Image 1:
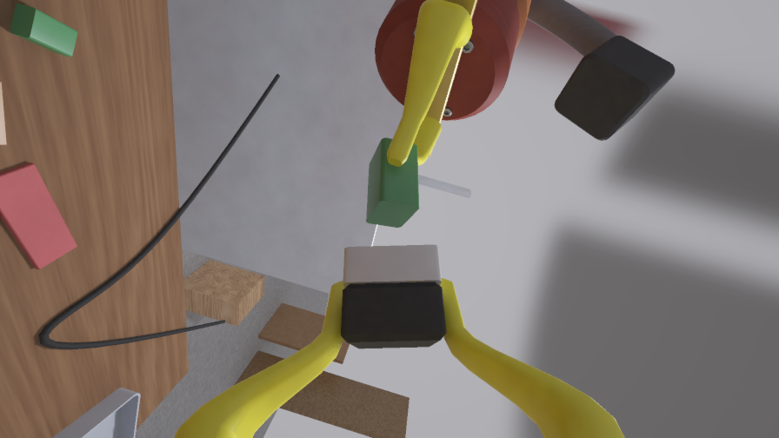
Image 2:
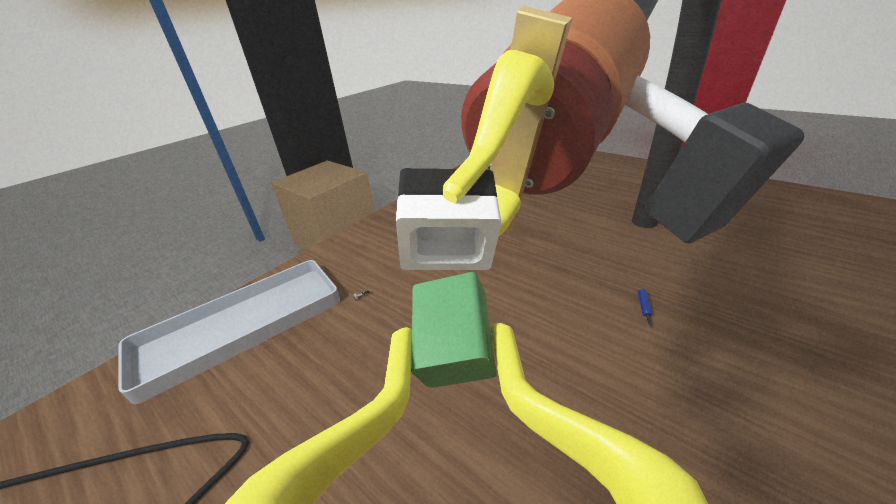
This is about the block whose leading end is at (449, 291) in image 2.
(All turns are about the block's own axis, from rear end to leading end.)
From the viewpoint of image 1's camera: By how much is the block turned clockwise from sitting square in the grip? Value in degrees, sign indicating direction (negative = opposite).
16

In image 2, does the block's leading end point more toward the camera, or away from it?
away

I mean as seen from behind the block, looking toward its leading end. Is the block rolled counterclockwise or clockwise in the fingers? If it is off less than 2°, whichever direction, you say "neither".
counterclockwise

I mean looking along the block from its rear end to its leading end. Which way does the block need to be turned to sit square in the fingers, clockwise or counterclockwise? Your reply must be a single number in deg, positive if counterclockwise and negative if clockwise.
-16
